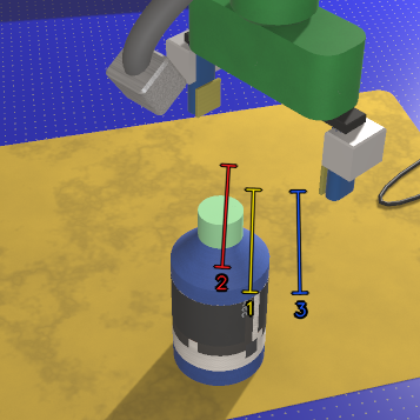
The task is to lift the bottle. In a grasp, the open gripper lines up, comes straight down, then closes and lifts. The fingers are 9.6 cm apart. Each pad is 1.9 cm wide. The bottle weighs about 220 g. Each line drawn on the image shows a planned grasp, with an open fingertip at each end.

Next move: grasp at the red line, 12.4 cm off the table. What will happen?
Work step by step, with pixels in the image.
Open fingertips: (222, 267) and (228, 165)
Way in: clear.
The fingers overlap it by 0.3 cm from their tips.
Width at the pads: 2.7 cm
Once gripped, the pads press on it head-on.
Weight: about 220 g
Center of mass: (219, 297), 0.3 cm horizontally from the middle of where it's gripped
The pads can hold that.
Answer: It's held firmly, and lifts cleanly.
